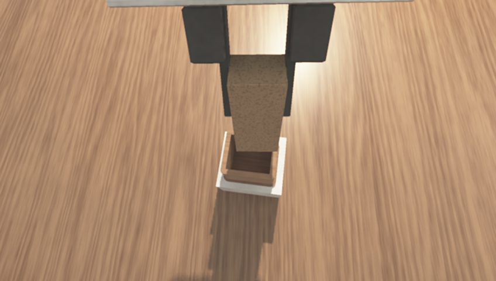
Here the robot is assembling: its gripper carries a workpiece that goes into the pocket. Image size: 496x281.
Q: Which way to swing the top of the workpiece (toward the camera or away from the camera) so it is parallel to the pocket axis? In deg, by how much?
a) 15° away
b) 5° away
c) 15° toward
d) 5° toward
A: c
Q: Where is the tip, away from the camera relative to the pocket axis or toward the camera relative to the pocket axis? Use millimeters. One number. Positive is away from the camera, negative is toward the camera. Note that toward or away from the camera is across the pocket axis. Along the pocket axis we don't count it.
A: 6.0
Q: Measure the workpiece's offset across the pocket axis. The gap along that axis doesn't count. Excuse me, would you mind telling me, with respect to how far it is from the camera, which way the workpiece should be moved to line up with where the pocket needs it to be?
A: Nearer the camera
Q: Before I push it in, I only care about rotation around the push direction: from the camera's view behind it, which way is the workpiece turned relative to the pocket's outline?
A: Counterclockwise
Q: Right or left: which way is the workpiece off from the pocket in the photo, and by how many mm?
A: Right, 6.6 mm
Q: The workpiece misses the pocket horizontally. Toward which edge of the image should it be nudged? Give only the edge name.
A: left
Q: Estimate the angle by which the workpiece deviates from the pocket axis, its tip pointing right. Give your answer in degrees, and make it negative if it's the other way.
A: -5
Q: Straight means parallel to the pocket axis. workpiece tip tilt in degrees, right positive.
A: -5
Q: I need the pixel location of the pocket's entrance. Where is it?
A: (249,153)
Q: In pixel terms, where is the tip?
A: (257,138)
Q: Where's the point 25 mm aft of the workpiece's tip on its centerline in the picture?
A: (257,112)
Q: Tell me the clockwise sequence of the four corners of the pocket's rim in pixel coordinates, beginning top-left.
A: (231,134), (273,138), (269,174), (225,168)
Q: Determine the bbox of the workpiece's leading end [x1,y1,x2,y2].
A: [236, 125, 277, 151]
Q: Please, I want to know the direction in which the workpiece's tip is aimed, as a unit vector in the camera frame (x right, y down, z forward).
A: [0.03, 0.55, 0.84]
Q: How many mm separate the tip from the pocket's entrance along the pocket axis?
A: Can't tell exactly from nearly end-on: roughly 0 to 15 mm. A look from the side would settle it.
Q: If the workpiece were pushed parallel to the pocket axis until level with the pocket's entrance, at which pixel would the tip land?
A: (257,143)
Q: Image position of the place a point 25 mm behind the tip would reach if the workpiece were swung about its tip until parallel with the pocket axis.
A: (255,123)
